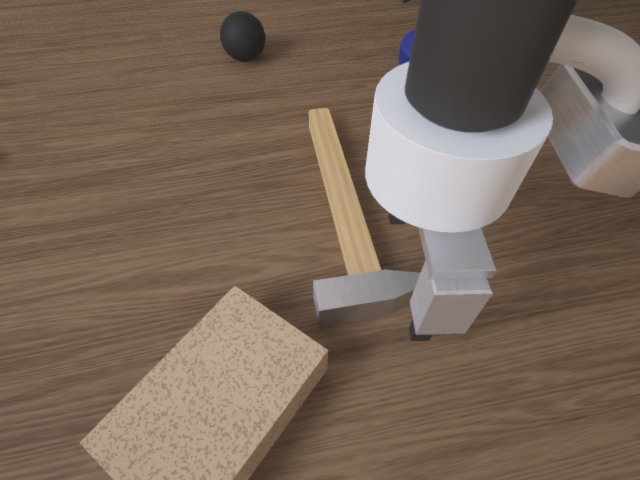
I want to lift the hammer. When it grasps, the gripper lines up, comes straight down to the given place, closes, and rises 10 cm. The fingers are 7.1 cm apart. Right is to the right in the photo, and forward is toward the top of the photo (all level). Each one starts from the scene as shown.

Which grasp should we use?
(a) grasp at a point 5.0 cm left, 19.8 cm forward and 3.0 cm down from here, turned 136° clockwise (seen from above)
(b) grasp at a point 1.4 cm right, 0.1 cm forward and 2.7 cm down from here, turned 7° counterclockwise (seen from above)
(b)

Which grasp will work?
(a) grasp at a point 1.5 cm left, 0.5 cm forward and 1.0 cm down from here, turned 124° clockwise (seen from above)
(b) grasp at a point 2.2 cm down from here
(b)

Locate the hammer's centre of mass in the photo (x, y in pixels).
(362, 278)

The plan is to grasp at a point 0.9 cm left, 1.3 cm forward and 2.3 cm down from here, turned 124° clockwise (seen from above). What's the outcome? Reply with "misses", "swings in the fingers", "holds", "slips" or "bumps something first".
holds

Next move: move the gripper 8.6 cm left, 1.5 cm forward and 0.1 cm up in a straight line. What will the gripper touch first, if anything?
Nothing

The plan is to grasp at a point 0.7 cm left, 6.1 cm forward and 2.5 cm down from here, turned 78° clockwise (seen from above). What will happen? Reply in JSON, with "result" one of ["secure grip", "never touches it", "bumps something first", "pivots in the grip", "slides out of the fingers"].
{"result": "pivots in the grip"}

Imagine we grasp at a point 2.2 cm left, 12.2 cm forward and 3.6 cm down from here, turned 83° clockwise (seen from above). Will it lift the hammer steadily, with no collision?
No.

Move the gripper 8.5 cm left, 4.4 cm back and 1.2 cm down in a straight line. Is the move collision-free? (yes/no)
no
